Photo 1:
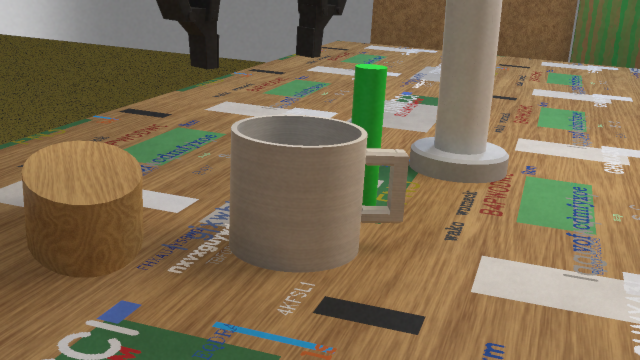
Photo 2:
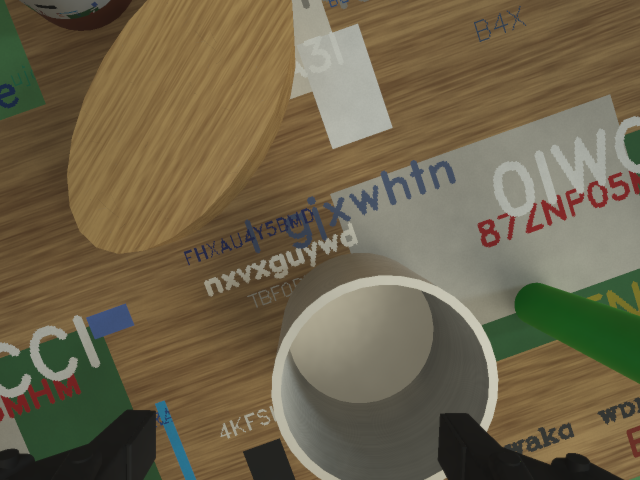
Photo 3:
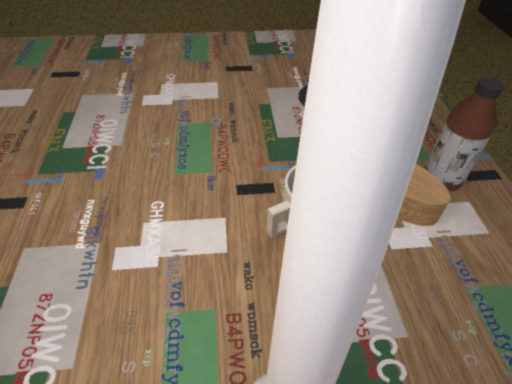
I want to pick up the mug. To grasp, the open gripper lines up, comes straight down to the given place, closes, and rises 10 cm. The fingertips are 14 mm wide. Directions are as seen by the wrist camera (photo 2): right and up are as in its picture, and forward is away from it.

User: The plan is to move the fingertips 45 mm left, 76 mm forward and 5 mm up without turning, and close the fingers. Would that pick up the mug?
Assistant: Yes.

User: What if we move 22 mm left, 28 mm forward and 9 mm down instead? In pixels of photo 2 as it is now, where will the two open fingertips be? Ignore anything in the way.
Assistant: [119, 426] and [351, 428]

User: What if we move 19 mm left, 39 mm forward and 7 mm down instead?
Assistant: [141, 406] and [357, 408]
